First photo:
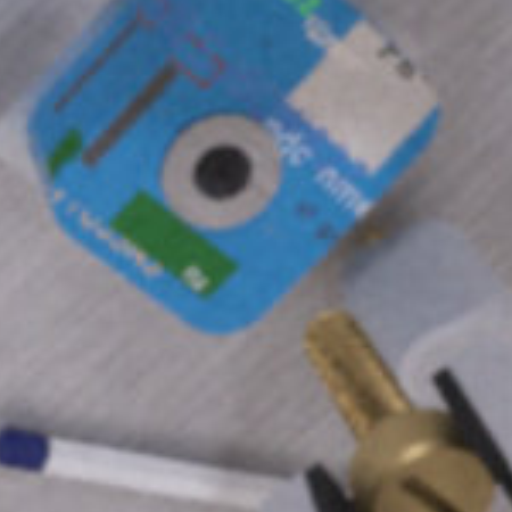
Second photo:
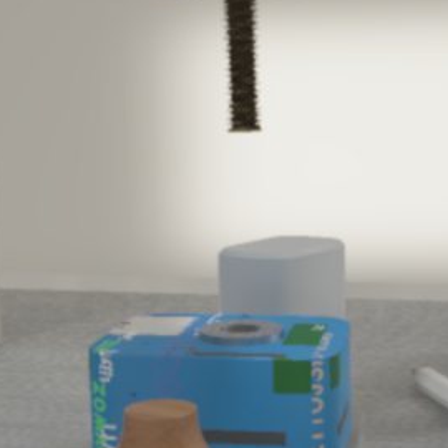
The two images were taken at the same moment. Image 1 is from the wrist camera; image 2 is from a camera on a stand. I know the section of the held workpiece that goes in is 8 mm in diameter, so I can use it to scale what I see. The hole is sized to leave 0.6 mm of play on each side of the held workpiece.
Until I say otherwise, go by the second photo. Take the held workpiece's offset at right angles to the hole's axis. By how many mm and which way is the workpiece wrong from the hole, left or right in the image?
1.5 mm right

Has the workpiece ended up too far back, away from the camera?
Yes

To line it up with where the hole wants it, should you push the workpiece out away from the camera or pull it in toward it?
Pull in
